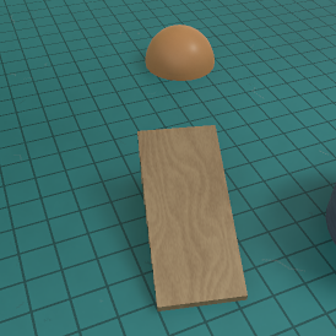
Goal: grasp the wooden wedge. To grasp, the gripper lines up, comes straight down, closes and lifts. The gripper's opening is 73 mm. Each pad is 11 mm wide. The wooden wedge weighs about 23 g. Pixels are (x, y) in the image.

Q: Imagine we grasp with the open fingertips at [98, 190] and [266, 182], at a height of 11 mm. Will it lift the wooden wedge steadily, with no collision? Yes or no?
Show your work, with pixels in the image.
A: Way in: clear.
The fingers overlap it by 14 mm from their tips.
Width at the pads: 33 mm
Once gripped, the pads press on it head-on.
Weight: about 23 g
Center of mass: [185, 201], 8 mm horizontally from the middle of where it's gripped
The pads can hold that.
Answer: Yes
